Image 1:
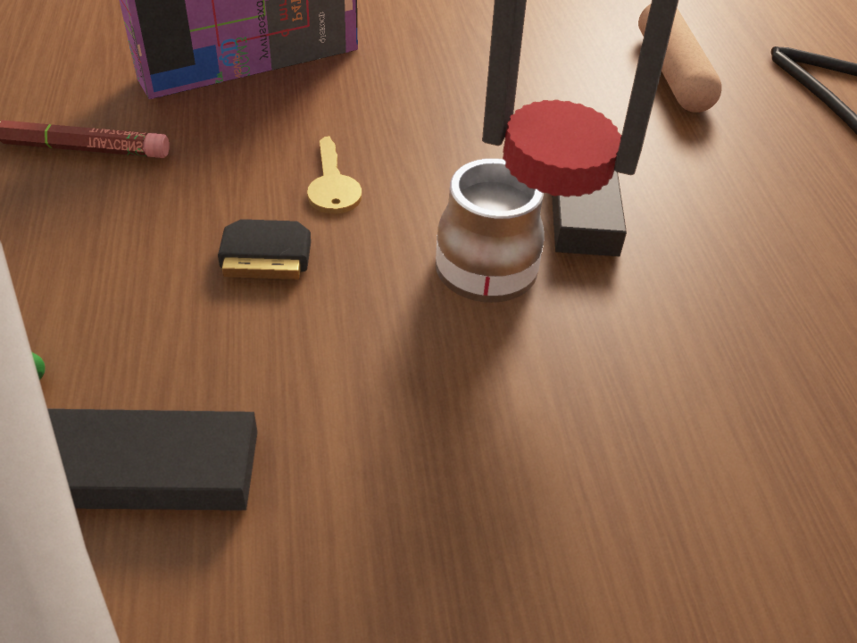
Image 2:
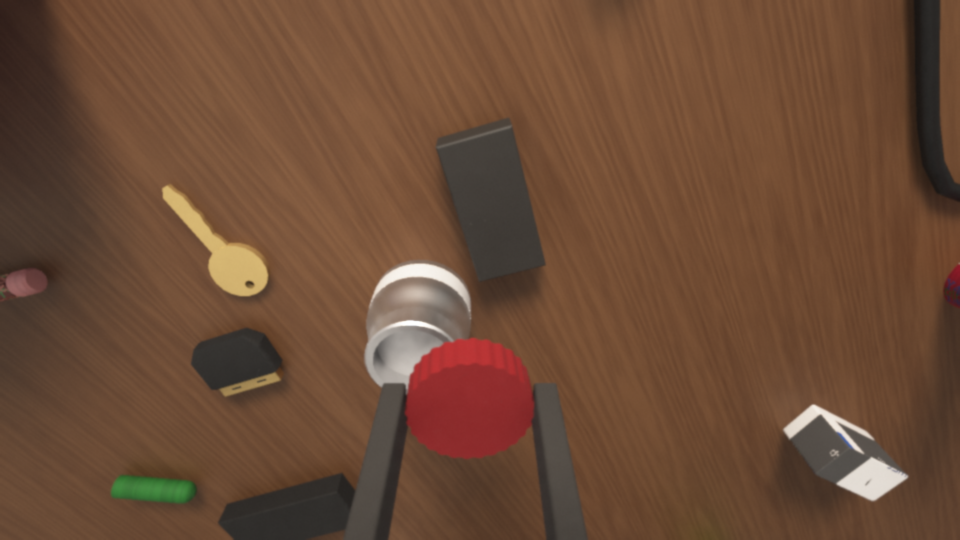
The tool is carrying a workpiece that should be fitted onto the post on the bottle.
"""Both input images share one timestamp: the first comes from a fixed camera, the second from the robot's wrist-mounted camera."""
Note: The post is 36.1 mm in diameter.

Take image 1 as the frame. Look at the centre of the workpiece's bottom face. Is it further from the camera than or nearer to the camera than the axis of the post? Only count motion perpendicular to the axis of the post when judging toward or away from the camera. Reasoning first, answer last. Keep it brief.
Image 1: leading end at x=558, y=160, post at x=496, y=186
Image 2: leading end at x=469, y=387, post at x=412, y=362
Let g be the gap along the axis, d the offset away from image 1's camera, and s the offset to the right in image 1
s ≈ 21.1 mm
In image 1 it looks 11.8 mm out along the axis: 0.79 g + 0.61 d - 0.02 s = 11.8
In image 2 it looks 5.4 mm out along the axis: 0.64 g - 0.72 d - 0.26 s = 5.4
Solving: g = 16.1 mm, d = -0.8 mm
Final answer: Nearer
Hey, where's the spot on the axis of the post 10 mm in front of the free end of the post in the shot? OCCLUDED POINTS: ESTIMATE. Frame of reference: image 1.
x=499, y=165
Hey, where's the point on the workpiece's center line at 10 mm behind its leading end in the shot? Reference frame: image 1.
x=563, y=138
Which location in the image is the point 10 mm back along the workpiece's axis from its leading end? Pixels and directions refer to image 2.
x=470, y=408
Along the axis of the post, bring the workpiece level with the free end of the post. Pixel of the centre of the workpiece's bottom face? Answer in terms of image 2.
x=469, y=356
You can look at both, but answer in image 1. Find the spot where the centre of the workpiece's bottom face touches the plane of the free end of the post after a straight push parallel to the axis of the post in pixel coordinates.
x=551, y=195
